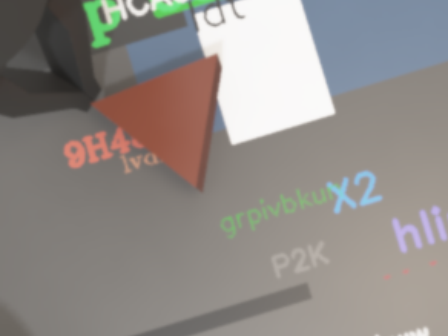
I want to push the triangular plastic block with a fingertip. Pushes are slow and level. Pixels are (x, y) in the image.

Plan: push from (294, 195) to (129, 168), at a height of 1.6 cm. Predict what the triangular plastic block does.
It slides, and turns clockwise by about 65° (seen from above).
